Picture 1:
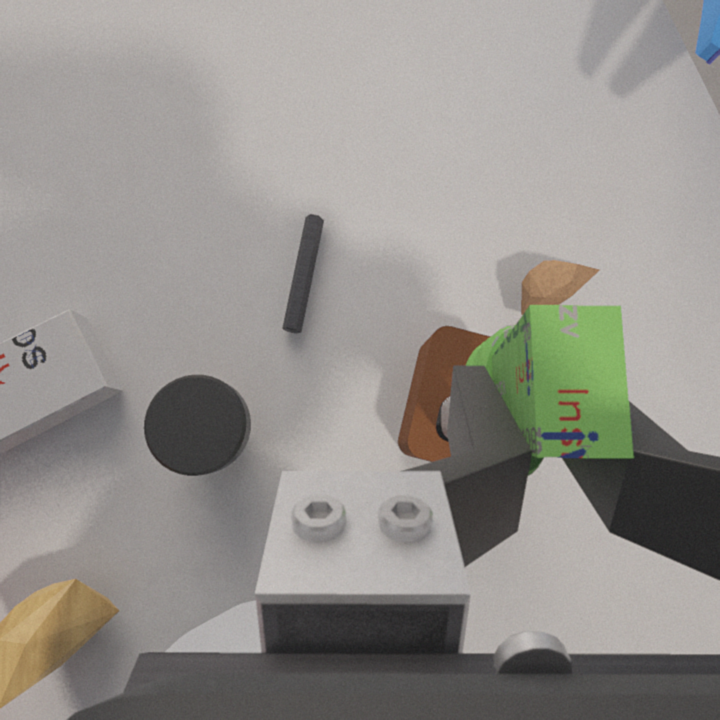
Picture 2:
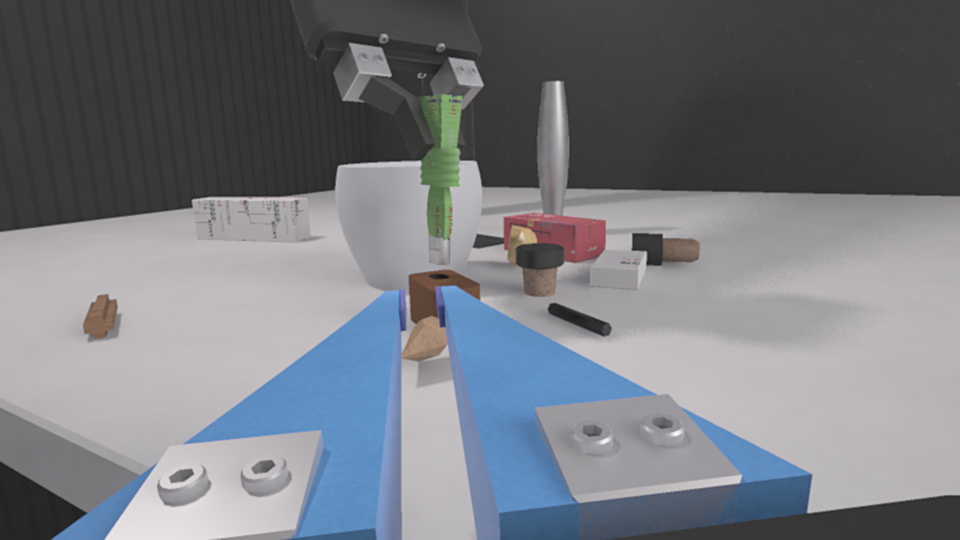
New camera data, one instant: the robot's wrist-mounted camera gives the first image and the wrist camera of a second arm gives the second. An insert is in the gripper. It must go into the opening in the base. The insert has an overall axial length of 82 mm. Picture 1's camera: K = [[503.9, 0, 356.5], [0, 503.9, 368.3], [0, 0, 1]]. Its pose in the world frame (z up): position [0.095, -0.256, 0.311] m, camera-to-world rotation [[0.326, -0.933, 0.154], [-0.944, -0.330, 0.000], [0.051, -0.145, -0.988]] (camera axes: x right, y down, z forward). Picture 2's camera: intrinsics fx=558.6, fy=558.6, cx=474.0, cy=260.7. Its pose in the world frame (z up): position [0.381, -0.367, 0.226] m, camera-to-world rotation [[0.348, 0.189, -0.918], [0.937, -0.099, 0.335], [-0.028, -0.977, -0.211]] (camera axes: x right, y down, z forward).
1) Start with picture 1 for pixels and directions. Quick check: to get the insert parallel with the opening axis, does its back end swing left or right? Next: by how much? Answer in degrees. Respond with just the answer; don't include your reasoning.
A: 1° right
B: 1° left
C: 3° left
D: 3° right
D
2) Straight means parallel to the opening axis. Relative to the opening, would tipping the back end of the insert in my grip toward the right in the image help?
Yes
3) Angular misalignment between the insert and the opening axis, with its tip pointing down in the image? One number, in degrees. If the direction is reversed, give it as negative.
1
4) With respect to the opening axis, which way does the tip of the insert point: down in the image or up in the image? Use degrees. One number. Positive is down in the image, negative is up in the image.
1
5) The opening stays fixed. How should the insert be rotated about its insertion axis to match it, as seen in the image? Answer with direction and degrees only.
clockwise 14 degrees
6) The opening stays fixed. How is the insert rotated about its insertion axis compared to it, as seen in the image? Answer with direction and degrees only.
counterclockwise 14 degrees
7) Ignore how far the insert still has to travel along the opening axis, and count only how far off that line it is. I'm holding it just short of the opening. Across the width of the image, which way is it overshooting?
To the left.
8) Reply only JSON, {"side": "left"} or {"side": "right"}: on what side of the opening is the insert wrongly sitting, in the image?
{"side": "left"}
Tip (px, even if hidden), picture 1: (455, 418)
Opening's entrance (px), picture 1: (452, 419)
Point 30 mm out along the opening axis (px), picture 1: (481, 414)
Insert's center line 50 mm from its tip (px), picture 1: (507, 402)
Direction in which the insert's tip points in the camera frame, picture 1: [-0.01, 0.16, 0.99]
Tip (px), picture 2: (439, 262)
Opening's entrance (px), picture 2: (438, 276)
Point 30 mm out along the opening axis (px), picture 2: (436, 218)
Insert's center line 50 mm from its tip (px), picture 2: (439, 163)
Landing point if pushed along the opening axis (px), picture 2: (439, 276)
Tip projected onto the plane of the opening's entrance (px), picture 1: (449, 419)
